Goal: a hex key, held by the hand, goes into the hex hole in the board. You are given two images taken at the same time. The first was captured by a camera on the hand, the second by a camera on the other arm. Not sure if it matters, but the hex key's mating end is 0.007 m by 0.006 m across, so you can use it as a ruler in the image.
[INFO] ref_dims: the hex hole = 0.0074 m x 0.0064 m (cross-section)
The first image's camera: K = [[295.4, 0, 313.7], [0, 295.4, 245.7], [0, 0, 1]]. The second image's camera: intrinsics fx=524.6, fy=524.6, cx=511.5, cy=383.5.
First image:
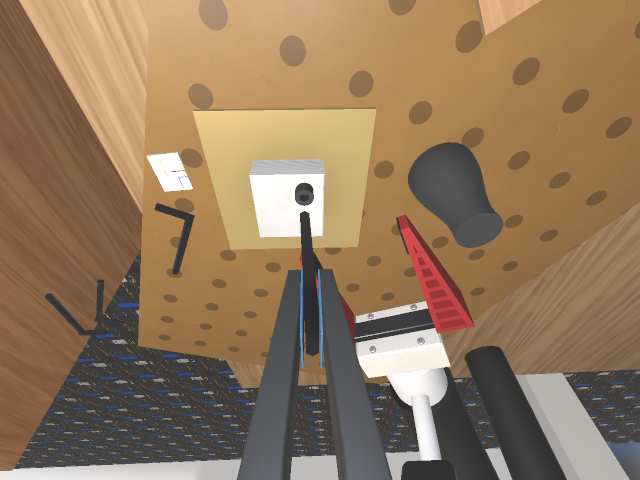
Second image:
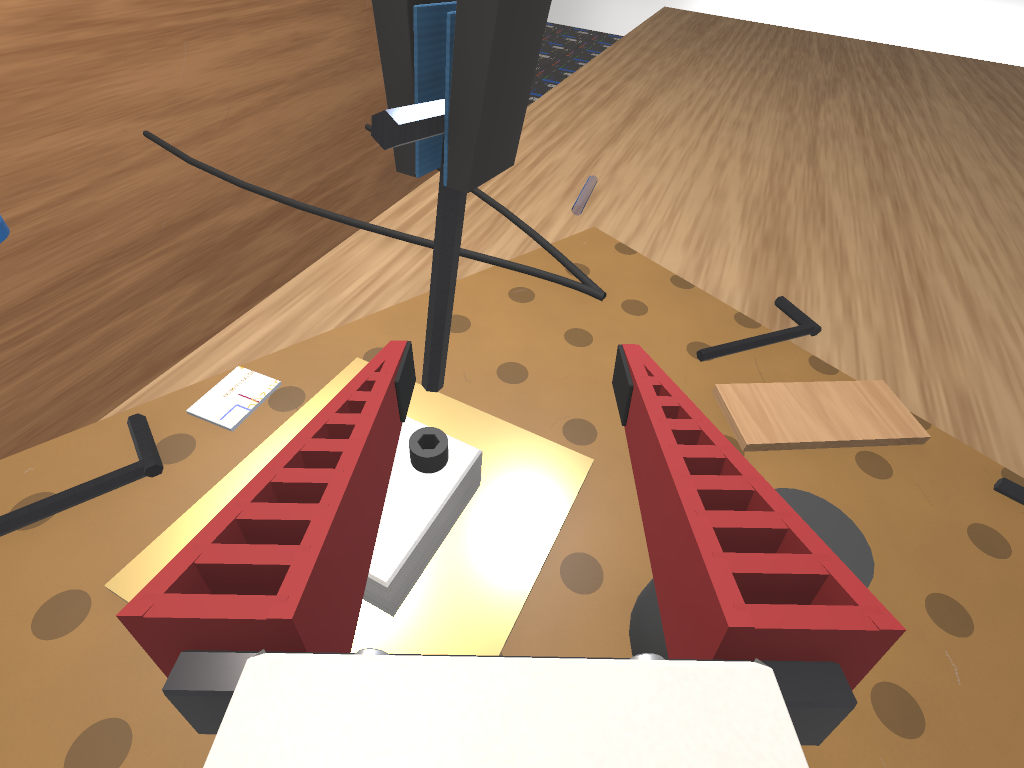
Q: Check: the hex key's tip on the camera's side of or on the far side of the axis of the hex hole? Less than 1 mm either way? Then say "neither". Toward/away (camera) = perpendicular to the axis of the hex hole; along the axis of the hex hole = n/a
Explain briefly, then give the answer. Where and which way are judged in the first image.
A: The first image: leading end at [304, 215], hex hole at [304, 198]
The second image: leading end at [432, 386], hex hole at [428, 441]
Let g be the gap along the axis, d the offset away from the first image's camera, and s the offset to the right in the first image
s ≈ 0.2 mm
In the first image it looks 11.0 mm out along the axis: 0.56 g + 0.83 d = 11.0
In the second image it looks 17.3 mm out along the axis: 0.62 g - 0.62 d - 0.47 s = 17.3
Solving: g = 24.7 mm, d = -3.4 mm
So: Camera's side
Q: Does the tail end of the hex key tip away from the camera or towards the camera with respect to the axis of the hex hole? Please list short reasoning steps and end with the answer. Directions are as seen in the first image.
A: Leading end at [304, 215]
50 mm back along its center line: [308, 263]
If it were straight, that would be at [304, 274]
The difference has a component of 9.4 px towards the camera
At about 1.31 px/mm, that's 9.4 / 1.31 = 7.2 mm
Its tail end leans asin(7.2 / 50) = 8° that way, so its leading end points away from the camera
So: Towards
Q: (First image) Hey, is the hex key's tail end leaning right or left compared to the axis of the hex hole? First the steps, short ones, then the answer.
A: Leading end at [304, 215]
50 mm back along its center line: [308, 263]
If it were straight, that would be at [304, 274]
The difference has a component of 3.5 px right
At about 1.95 px/mm, that's 3.5 / 1.95 = 1.8 mm
Its tail end leans asin(1.8 / 50) = 2° that way, so its leading end points left
So: Right
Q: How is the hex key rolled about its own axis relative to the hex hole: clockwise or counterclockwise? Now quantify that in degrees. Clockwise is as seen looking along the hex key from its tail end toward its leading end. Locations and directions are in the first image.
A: 0°
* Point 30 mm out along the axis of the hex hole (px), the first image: [304, 224]
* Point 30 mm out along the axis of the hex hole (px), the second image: [425, 380]
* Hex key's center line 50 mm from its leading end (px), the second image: [447, 239]
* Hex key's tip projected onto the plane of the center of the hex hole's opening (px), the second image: [434, 435]
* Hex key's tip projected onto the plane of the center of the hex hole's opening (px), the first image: [304, 193]
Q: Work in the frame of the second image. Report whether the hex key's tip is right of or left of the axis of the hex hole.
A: Right
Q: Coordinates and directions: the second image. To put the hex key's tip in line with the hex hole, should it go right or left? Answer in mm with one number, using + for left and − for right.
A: 2.2
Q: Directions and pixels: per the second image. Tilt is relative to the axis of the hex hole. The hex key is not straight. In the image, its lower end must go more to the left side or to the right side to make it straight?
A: right
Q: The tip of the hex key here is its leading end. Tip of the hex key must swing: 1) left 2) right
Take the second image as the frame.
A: 2
